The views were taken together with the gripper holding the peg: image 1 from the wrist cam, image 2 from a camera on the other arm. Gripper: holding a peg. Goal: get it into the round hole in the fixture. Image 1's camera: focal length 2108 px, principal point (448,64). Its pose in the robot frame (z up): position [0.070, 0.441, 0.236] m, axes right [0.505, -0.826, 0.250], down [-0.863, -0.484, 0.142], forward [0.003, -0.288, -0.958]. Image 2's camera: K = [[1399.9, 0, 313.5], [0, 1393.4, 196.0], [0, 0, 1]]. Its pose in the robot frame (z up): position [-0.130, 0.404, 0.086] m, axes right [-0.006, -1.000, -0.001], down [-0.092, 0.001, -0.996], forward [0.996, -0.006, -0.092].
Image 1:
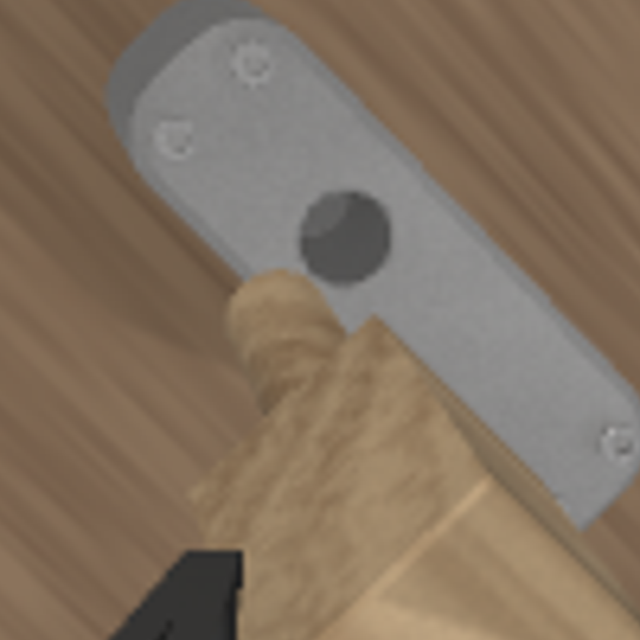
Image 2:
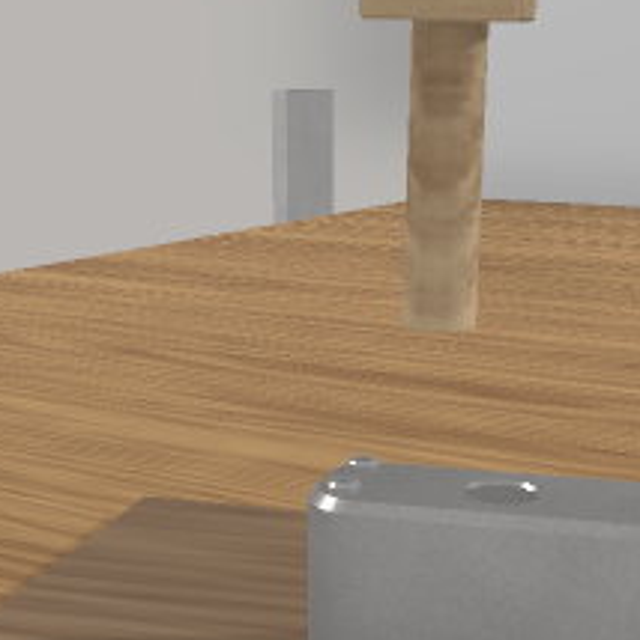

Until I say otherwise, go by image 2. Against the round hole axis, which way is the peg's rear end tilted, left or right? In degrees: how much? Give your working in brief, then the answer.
Tip at (438,323)
30 mm back along its center line: (447,85)
If it were straight, that would be at (440,85)
The difference has a component of 7.7 px right
At about 8.15 px/mm, that's 7.7 / 8.15 = 0.9 mm
Its rear end leans asin(0.9 / 30) = 2° that way, so its tip points left
=> Right, 2°
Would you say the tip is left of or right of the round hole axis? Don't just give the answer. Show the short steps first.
Tip at (438,323), round hole at (501,491)
Gap along the axis ≈ 24.0 mm
Pushed straight in, it lands at (437,508)
Its miss has a component of 63.8 px left
Scale that way ≈ 7.76 px/mm
Offset = 63.8 / 7.76 = 8.2 mm
=> Left
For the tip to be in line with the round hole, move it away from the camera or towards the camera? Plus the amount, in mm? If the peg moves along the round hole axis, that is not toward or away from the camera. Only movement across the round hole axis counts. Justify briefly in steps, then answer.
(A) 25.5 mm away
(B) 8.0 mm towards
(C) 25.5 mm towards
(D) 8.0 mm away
Image 2: tip at (438,323), round hole at (501,491)
Image 1: tip at (277,319), round hole at (346,239)
Let g be the gap along the axis, d the offset away from image 2's camera, and s the offset to the right in image 2
s ≈ -8.2 mm
In image 2 it looks 20.5 mm out along the axis: 0.96 g + 0.29 d + 0.01 s = 20.5
In image 1 it looks -9.4 mm across the axis (right is positive): 0.98 d + 0.19 s = -9.4
Solving: g = 23.9 mm, d = -8.0 mm
=> D
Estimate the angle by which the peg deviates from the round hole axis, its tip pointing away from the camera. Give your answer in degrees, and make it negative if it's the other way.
3
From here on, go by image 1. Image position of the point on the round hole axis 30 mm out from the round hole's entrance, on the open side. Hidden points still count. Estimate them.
(415,315)
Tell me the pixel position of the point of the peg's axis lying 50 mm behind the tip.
(402,549)
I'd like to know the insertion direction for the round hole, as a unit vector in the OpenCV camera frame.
[-0.25, -0.14, 0.96]
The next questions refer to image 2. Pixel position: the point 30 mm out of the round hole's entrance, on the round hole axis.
(503,268)
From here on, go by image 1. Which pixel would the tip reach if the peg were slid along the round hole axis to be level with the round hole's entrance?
(236,257)
